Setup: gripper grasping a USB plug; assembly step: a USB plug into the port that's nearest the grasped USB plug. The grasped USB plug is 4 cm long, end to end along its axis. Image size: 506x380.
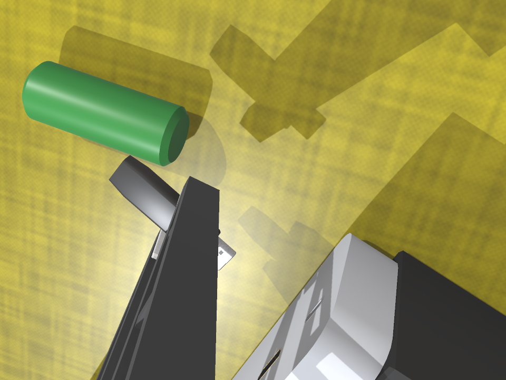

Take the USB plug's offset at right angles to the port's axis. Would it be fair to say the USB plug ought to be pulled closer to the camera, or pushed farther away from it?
pushed

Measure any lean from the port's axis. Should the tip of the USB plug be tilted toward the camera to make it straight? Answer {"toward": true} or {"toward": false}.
{"toward": true}

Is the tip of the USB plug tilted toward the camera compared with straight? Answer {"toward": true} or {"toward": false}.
{"toward": false}

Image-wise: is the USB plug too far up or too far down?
Too far down

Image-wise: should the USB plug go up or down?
Up

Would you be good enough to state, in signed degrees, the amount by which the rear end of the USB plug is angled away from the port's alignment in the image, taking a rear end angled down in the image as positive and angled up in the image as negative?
-8.3°
